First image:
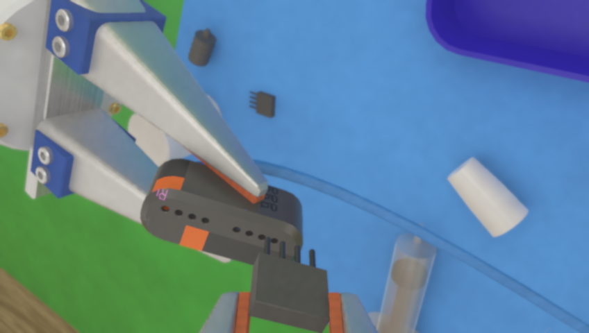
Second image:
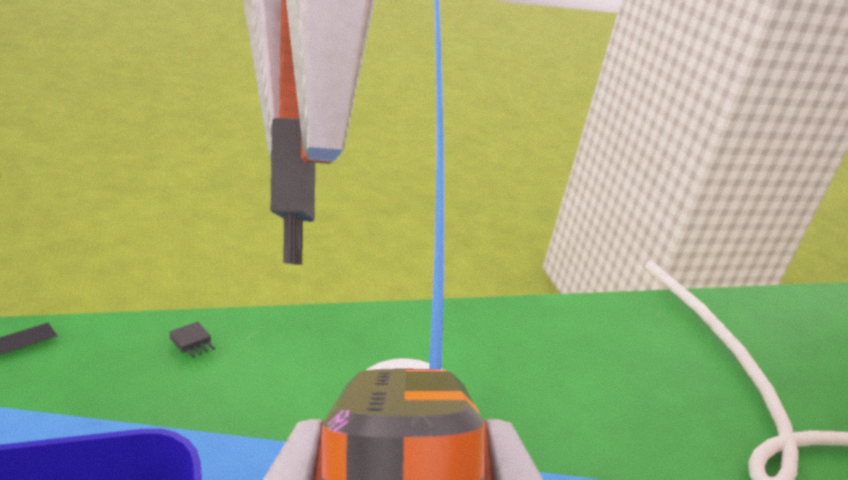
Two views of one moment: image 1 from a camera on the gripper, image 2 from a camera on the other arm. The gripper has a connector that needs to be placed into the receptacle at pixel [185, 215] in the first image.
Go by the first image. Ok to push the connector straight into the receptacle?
Not yet. Shift the connector 26 mm left and 9 mm away from the camera. Then push it straight in.
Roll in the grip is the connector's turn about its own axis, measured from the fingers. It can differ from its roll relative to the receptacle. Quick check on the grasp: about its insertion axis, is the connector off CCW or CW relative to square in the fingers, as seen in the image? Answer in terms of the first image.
CW
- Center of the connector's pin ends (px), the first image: [290, 245]
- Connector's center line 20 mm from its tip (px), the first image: [289, 316]
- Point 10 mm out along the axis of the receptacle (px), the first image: [177, 241]
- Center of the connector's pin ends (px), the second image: [293, 264]
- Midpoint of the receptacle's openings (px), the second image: [377, 400]
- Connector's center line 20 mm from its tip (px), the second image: [295, 131]
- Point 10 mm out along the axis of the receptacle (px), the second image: [378, 313]
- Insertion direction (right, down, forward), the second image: [-0.01, 1.00, -0.06]
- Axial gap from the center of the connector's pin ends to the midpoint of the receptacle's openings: 16 mm
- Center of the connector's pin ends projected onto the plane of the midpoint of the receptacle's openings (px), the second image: [291, 373]
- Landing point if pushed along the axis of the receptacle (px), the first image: [290, 201]
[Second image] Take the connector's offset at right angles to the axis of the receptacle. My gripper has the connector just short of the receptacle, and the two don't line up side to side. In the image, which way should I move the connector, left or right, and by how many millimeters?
Right, 11 mm
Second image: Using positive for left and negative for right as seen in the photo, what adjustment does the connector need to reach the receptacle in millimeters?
-11 mm
